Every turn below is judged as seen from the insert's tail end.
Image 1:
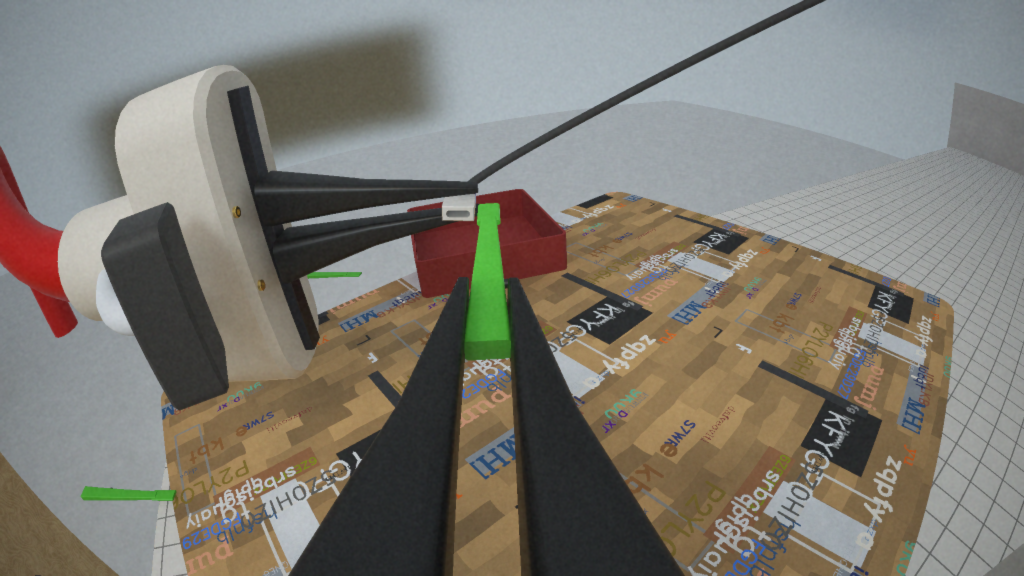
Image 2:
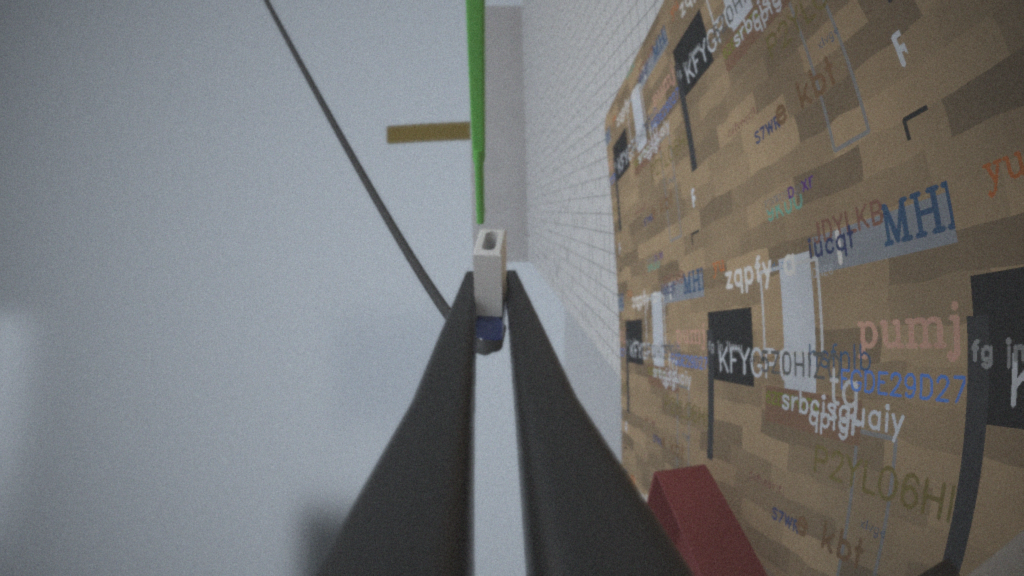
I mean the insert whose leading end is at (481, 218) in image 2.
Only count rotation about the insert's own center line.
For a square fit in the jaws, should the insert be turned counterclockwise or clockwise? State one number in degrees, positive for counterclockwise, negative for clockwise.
-4

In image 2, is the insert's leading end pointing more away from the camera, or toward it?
Away

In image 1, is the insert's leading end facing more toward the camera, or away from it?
Away
